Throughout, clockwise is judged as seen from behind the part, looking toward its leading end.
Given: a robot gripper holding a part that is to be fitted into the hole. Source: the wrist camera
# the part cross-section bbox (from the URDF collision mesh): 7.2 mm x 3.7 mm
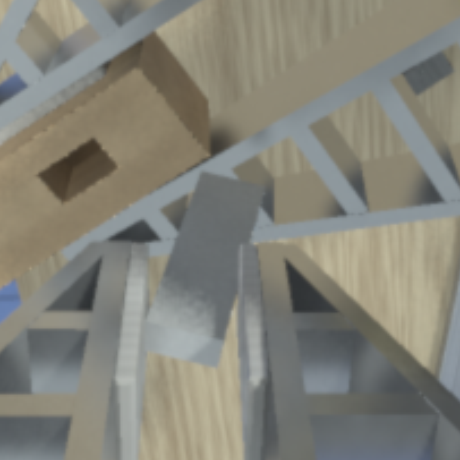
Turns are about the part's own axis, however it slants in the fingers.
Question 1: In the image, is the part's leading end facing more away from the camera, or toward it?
Away
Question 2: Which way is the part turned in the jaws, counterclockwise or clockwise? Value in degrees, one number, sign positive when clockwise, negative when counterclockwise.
7
